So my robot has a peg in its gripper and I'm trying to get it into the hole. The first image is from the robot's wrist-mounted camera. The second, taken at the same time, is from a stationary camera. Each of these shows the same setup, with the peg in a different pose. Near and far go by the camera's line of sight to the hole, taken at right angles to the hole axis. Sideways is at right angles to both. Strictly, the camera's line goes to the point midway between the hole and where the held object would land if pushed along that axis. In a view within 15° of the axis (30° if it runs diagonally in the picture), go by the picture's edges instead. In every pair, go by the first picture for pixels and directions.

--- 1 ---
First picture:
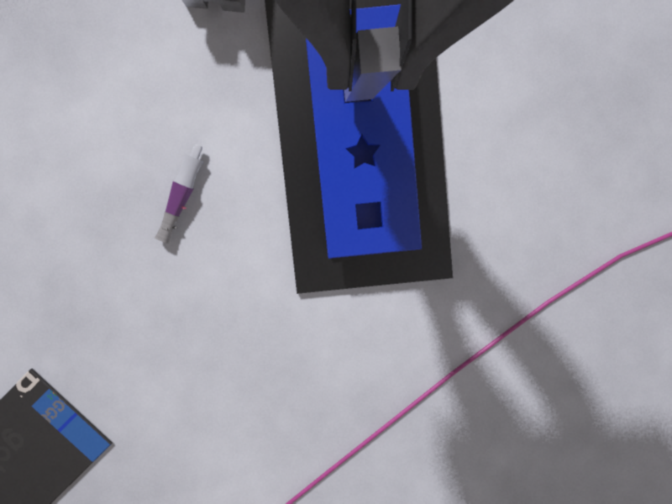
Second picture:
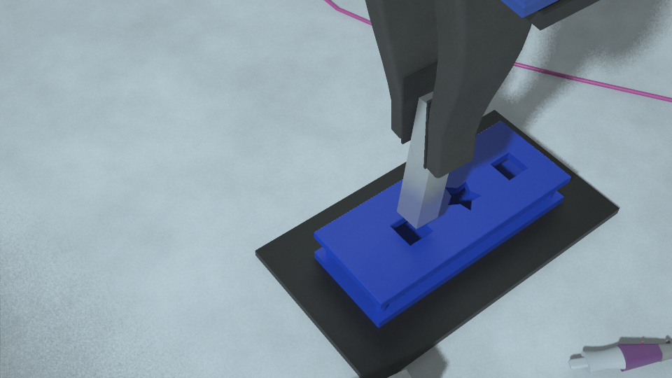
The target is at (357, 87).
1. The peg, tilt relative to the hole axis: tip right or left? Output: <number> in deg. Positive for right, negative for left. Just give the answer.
-4
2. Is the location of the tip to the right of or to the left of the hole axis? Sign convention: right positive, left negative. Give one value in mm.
0
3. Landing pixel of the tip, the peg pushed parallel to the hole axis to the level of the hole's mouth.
(356, 91)

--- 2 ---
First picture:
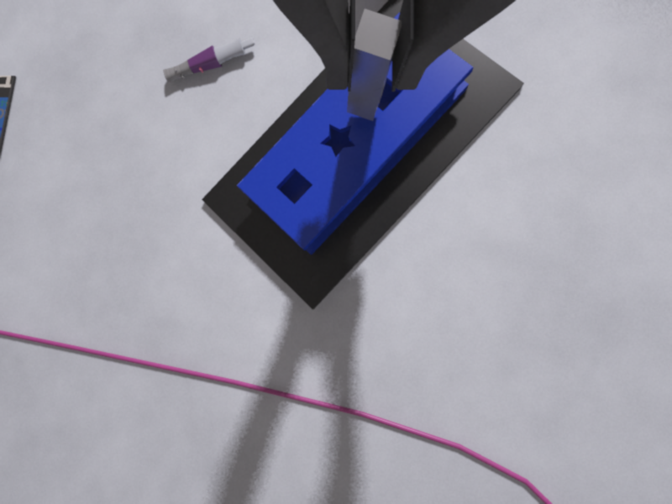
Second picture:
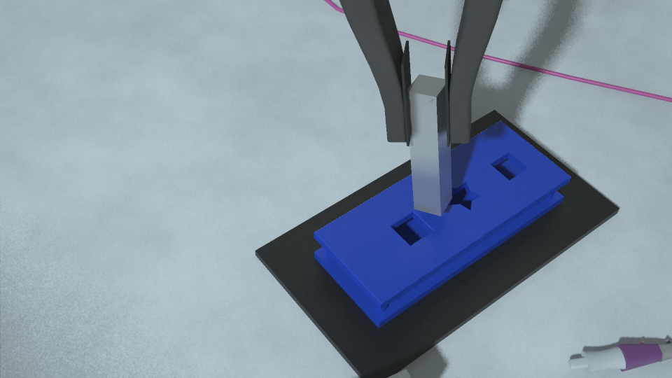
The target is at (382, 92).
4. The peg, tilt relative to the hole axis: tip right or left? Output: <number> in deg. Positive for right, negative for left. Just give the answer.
-8
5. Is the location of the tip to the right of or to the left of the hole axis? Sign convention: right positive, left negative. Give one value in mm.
-9
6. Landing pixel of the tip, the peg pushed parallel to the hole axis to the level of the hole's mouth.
(365, 111)

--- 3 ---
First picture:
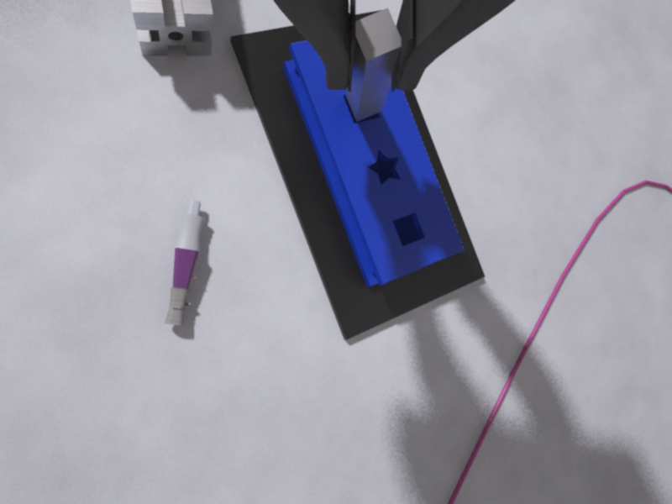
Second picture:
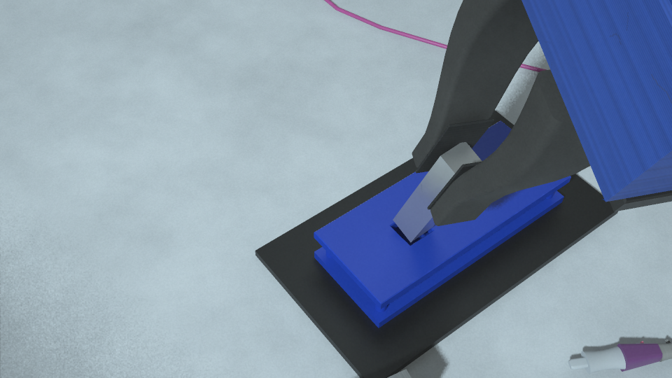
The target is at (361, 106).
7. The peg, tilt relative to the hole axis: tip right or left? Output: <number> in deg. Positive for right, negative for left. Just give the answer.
9
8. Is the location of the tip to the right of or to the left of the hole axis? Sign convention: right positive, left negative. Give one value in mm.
0
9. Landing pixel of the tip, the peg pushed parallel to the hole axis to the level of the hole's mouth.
(361, 106)

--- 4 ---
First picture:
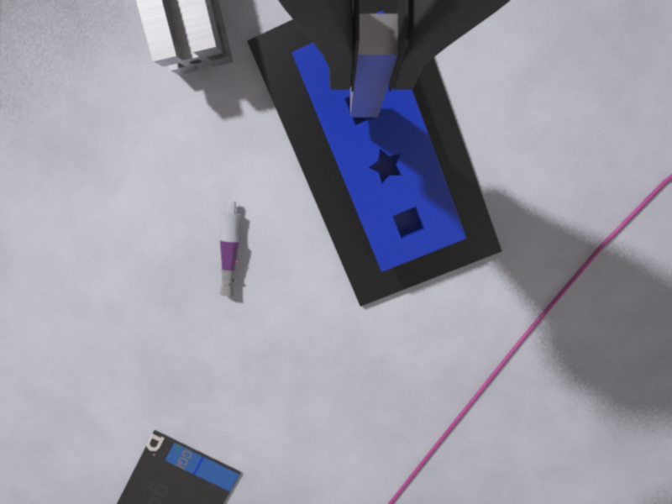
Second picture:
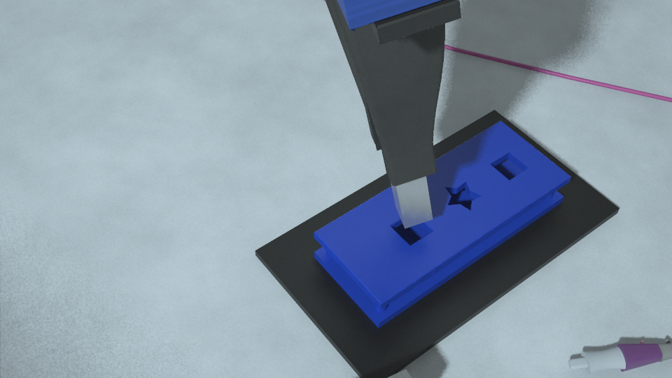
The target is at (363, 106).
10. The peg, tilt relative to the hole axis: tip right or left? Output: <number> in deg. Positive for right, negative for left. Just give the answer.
-2
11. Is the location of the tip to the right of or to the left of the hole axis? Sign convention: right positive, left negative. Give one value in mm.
0
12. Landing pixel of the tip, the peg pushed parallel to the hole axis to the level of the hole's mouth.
(363, 106)

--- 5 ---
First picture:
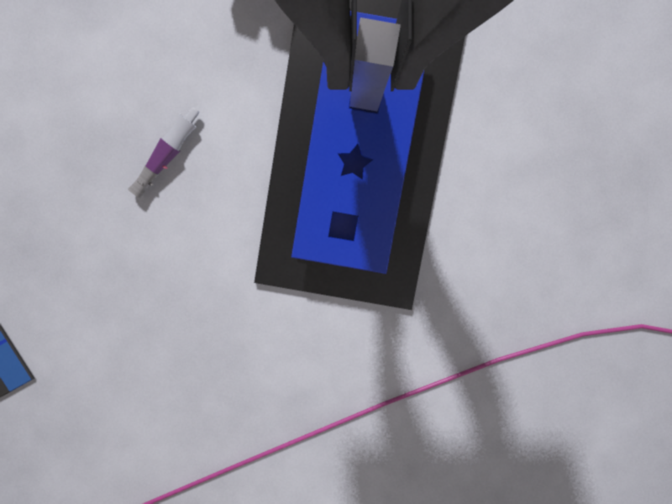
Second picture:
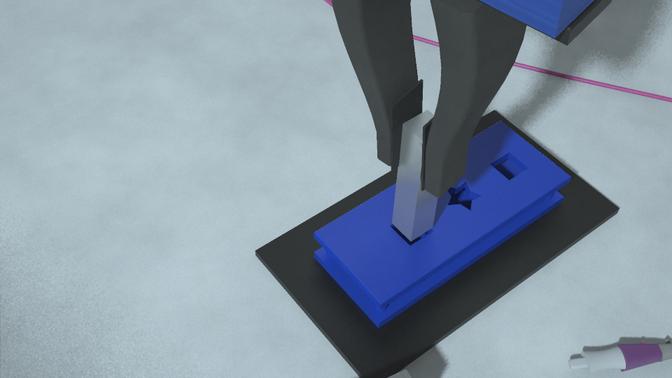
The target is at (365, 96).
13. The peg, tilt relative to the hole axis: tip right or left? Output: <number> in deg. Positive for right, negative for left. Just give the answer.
0
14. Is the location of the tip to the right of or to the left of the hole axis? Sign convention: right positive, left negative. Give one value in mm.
0
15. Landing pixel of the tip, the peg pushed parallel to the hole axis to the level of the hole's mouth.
(365, 95)

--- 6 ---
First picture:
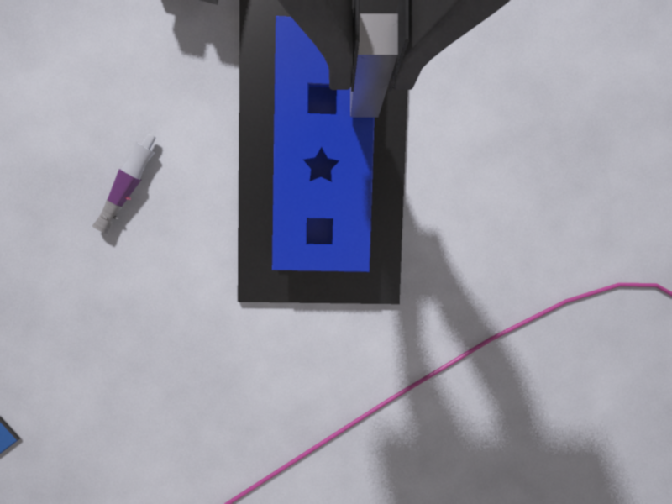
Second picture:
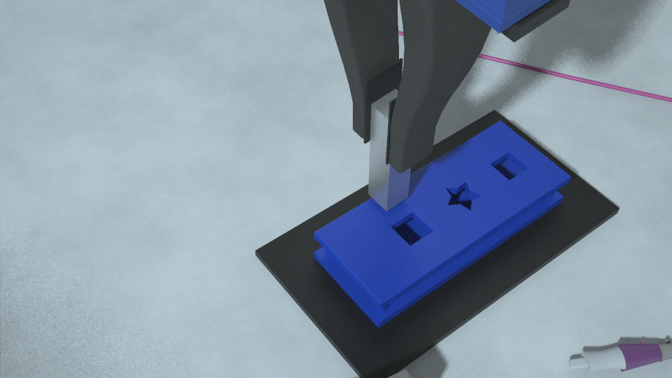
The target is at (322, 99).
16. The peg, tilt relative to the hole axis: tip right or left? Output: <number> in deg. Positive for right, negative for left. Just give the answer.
4
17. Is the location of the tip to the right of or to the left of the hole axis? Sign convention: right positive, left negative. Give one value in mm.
19
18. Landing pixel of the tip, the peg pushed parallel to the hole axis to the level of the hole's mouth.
(363, 105)
